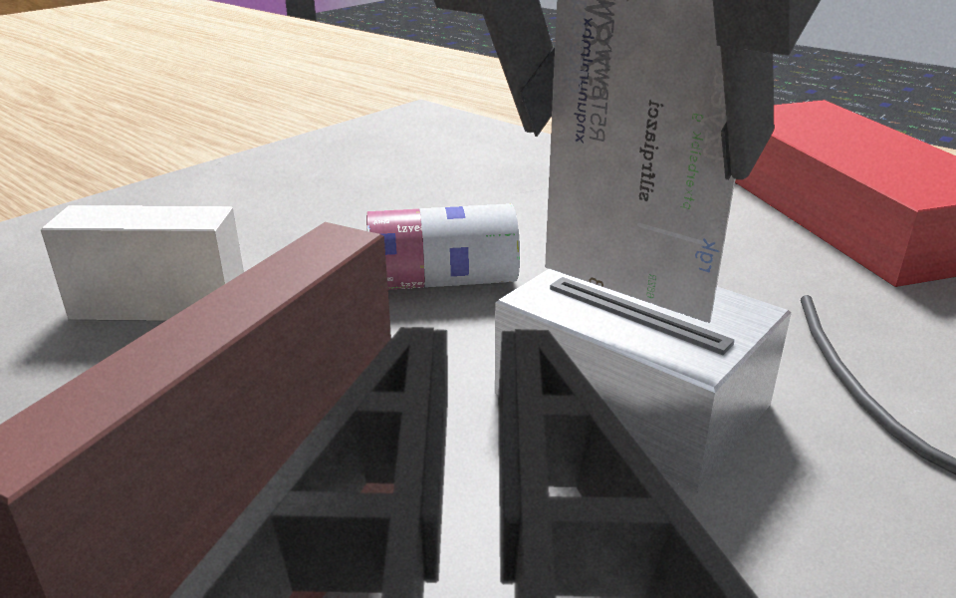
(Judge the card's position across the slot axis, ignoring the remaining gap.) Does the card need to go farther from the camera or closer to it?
Farther from the camera, by 8.4 mm.

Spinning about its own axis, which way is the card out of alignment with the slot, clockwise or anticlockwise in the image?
It's out anticlockwise.

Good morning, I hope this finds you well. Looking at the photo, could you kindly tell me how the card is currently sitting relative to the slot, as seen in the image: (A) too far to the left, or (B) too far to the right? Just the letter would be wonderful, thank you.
A
